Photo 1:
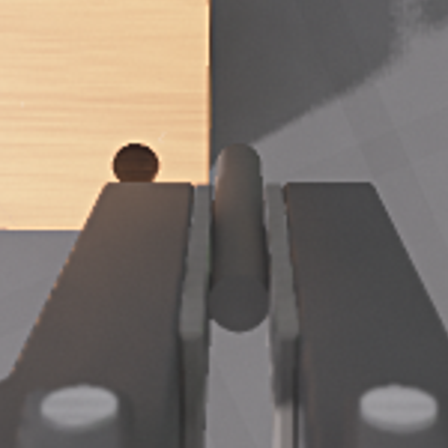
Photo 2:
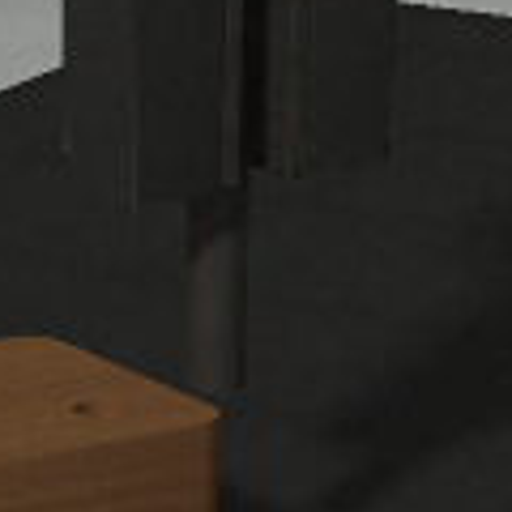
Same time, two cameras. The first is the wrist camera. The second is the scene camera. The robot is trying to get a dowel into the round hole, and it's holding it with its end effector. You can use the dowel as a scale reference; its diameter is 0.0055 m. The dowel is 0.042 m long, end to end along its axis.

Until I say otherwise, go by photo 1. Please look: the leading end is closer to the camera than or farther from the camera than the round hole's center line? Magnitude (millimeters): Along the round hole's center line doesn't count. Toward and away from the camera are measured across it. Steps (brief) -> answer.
Photo 1: leading end at (238, 165), round hole at (135, 165)
Photo 2: leading end at (215, 384), round hole at (104, 408)
Let g be the gap along the axis, d the offset away from photo 1's camera, and s the offset to the right in photo 1
s ≈ 12.4 mm
In photo 1 it looks -3.4 mm out along the axis: 0.3 g + 0.94 d - 0.13 s = -3.4
In photo 2 it looks 2.4 mm out along the axis: 0.95 g - 0.27 d + 0.14 s = 2.4
Solving: g = 0.1 mm, d = -1.9 mm
So: 1.9 mm closer

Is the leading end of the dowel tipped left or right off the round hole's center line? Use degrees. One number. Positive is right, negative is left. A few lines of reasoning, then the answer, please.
Leading end at (238, 165)
30 mm back along its center line: (238, 255)
If it were straight, that would be at (238, 255)
The difference has a component of 0.0 px left
At about 10.28 px/mm, that's 0.0 / 10.28 = 0.0 mm
Its rear end leans asin(0.0 / 30) = 0° that way
So: 0
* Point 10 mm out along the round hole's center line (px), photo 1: (128, 191)
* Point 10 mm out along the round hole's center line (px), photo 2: (106, 303)
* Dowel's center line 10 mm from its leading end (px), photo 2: (217, 280)
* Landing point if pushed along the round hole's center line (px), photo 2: (215, 385)
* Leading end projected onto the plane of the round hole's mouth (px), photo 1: (238, 164)
